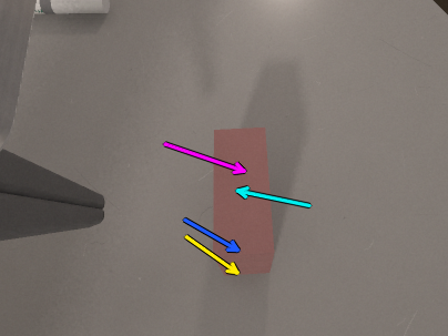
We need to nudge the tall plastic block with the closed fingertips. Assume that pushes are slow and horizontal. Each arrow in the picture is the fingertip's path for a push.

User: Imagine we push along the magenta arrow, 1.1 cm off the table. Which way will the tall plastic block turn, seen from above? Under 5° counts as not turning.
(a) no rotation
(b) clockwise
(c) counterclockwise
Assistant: b
